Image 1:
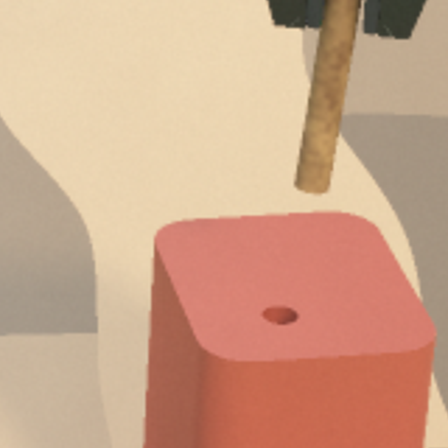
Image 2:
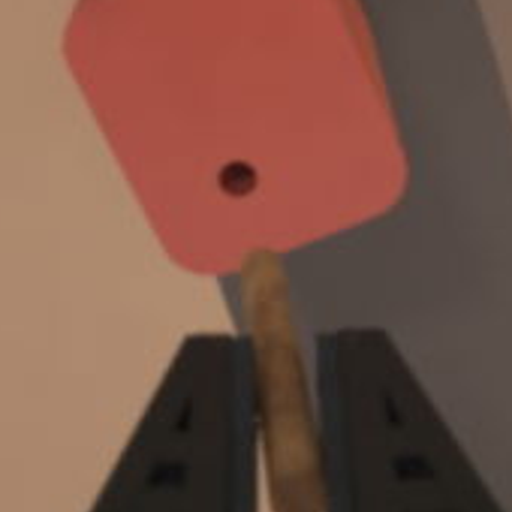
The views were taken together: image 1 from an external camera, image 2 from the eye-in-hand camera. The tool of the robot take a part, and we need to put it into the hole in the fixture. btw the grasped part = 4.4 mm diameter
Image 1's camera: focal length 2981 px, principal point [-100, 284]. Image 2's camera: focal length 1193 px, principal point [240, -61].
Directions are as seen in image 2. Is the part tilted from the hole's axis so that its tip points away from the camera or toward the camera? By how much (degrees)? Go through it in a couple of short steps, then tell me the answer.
If it were straight, the part would be seen about 31° from end-on
It's seen about 26° from end-on
Its back end leans 31 - 26 = 5° toward the camera, so its tip points away from the camera
Answer: 5° away
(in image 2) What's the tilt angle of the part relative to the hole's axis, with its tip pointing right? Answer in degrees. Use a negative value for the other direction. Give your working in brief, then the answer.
Tip at [261, 267]
30 mm back along its center line: [289, 440]
If it were straight, that would be at [263, 473]
The difference has a component of 25.7 px right
At about 12.79 px/mm, that's 25.7 / 12.79 = 2.0 mm
Its back end leans asin(2.0 / 30) = 4° that way, so its tip points left
Answer: -4
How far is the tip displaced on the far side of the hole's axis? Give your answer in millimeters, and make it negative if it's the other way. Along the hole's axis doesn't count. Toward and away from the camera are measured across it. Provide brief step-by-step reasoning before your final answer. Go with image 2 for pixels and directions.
Image 2: tip at [261, 267], hole at [237, 179]
Image 1: tip at [311, 187], hole at [280, 315]
Let g be the gap along the axis, d the offset away from image 2's camera, and s the offset to the right in image 2
s ≈ 2.7 mm
In image 2 it looks 8.8 mm out along the axis: 0.46 g + 0.89 d - 0.02 s = 8.8
In image 1 it looks 16.3 mm out along the axis: 0.87 g - 0.49 d - 0.07 s = 16.3
Solving: g = 19.0 mm, d = 0.1 mm
Answer: +0.1
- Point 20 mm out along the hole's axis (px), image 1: [291, 177]
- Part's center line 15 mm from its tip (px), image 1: [330, 75]
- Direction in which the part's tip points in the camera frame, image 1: [-0.10, 0.90, 0.42]
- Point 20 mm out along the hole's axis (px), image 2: [235, 271]
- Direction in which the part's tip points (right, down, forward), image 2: [-0.06, -0.18, 0.98]
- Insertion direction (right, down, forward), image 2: [0.01, -0.28, 0.96]
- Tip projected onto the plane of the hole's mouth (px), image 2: [260, 180]
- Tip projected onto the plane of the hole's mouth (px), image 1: [300, 318]
